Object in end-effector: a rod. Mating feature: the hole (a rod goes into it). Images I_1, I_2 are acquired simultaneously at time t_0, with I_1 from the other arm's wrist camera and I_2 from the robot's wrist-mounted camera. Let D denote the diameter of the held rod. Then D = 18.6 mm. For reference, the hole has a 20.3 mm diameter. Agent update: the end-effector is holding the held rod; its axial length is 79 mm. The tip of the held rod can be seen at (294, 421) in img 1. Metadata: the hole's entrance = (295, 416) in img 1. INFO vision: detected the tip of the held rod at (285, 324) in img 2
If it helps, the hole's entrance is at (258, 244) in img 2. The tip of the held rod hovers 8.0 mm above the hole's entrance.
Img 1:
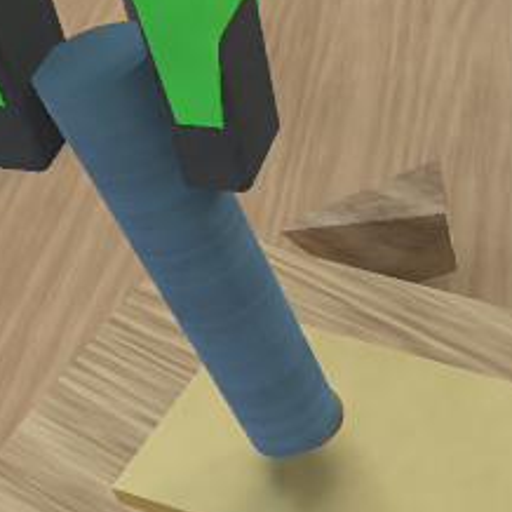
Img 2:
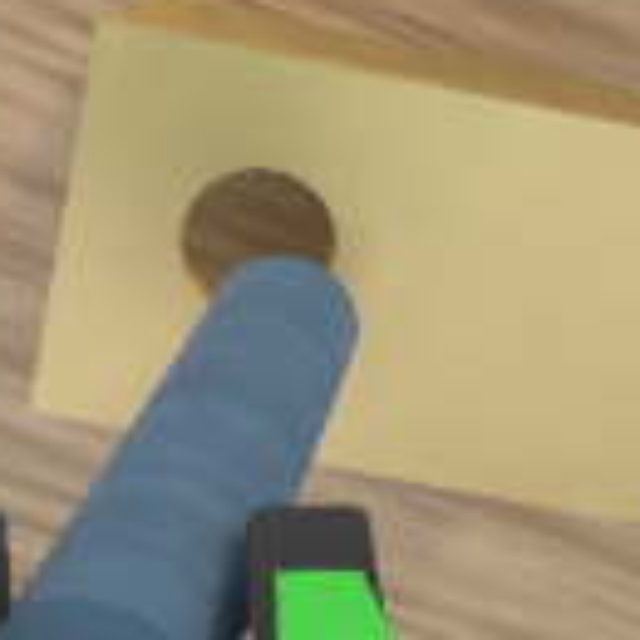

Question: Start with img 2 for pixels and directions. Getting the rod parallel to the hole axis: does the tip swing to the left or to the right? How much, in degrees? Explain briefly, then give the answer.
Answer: Tip at (285, 324)
50 mm back along its center line: (184, 520)
If it were straight, that would be at (299, 524)
The difference has a component of 114.1 px to the left
At about 10.56 px/mm, that's 114.1 / 10.56 = 10.8 mm
Its back end leans asin(10.8 / 50) = 12° that way, so its tip points to the right
Answer: 12° left
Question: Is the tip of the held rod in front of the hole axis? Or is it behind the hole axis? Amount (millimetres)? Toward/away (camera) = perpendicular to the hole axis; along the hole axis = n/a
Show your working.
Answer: Img 2: tip at (285, 324), hole at (258, 244)
Img 1: tip at (294, 421), hole at (295, 416)
Let g be the gap along the axis, d the offset away from img 2's camera, and s the offset to the right in img 2
s ≈ 2.9 mm
In img 2 it looks 10.2 mm out along the axis: 0.33 g + 0.94 d - 0.02 s = 10.2
In img 1 it looks -1.0 mm out along the axis: 0.67 g - 0.69 d - 0.28 s = -1.0
Solving: g = 8.0 mm, d = 8.1 mm
Answer: 8.1 mm behind
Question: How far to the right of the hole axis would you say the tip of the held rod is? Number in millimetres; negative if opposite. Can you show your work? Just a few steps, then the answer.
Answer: Tip at (285, 324), hole at (258, 244)
Gap along the axis ≈ 8.0 mm
Pushed straight in, it lands at (283, 301)
Its miss has a component of 22.4 px to the right
Scale that way ≈ 7.75 px/mm
Offset = 22.4 / 7.75 = 2.9 mm
Answer: 2.9
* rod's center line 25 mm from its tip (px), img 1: (243, 329)
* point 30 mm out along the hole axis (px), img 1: (270, 309)
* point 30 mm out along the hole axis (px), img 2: (260, 333)
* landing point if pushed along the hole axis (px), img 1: (300, 447)
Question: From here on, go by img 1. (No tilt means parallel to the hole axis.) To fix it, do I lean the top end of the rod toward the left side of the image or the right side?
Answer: Right side
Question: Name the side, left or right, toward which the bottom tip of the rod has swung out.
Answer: right
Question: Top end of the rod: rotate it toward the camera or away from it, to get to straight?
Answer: Toward
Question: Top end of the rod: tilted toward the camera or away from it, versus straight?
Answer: Away
